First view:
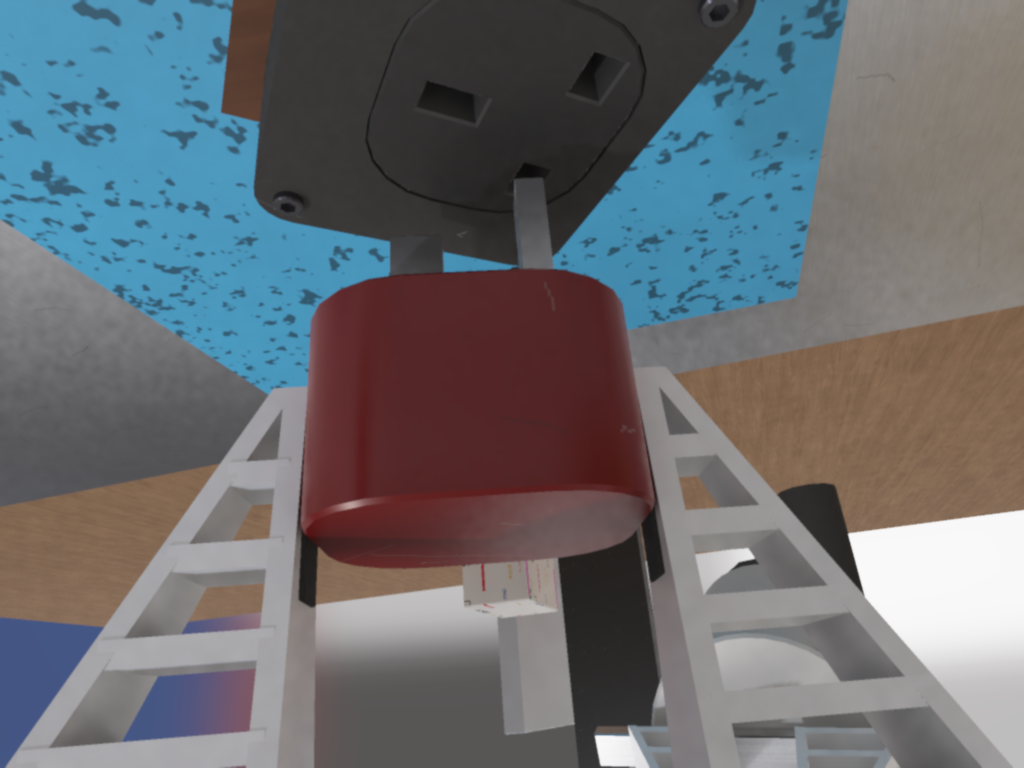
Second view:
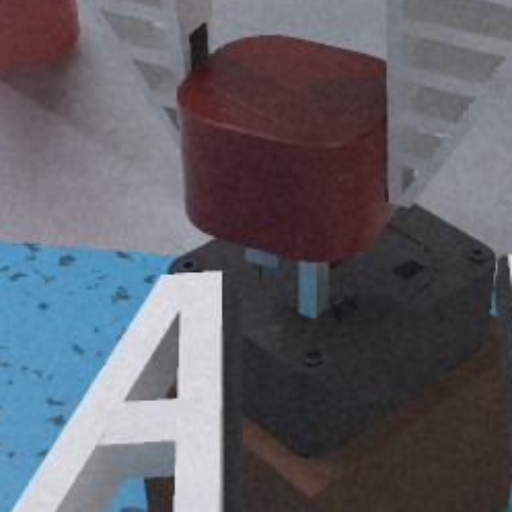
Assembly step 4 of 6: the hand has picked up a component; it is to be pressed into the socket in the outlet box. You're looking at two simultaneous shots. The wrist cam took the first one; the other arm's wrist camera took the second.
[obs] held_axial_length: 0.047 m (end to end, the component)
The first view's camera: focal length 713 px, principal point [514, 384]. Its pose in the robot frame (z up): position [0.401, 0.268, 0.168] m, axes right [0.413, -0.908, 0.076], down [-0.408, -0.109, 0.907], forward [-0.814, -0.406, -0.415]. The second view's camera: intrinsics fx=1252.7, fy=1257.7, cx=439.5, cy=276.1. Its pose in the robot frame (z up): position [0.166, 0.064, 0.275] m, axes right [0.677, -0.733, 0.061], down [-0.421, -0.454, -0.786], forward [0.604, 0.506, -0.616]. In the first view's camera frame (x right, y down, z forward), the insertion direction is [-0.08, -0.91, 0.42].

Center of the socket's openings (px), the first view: [501, 118]
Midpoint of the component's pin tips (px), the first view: [464, 239]
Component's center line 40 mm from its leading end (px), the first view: [478, 482]
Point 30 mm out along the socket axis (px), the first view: [517, 297]
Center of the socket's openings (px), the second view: [348, 269]
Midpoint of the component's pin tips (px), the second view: [295, 269]
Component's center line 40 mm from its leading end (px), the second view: [293, 116]
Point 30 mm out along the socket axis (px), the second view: [350, 163]
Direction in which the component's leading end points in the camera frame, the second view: [-0.06, 0.79, 0.62]
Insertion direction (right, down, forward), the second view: [-0.06, 0.79, 0.62]
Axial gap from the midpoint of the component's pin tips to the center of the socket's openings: 9 mm
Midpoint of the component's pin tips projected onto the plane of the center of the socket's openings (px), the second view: [296, 301]
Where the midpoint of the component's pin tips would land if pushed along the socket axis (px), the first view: [461, 193]

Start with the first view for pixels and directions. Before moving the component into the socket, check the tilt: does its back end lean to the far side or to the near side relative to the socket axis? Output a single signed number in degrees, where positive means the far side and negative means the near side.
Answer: 0

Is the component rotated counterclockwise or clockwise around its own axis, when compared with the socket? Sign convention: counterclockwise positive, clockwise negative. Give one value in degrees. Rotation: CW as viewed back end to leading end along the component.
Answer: 23

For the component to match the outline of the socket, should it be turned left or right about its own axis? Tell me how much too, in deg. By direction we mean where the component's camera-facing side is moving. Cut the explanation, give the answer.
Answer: Right, 23°

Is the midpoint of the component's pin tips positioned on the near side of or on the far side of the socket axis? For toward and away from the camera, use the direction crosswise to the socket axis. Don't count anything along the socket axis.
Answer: Far side

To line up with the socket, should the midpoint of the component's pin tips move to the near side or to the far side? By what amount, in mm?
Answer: Near side, 16 mm
